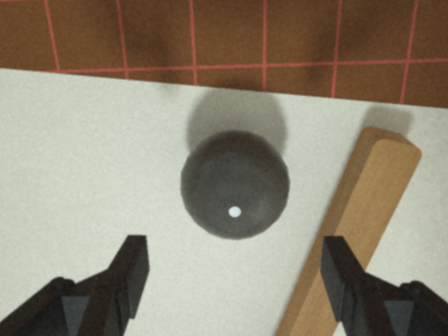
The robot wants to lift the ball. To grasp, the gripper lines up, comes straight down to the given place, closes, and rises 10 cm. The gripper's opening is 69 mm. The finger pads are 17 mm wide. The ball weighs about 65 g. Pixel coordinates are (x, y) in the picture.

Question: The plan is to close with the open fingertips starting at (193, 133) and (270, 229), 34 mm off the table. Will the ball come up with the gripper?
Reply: Yes
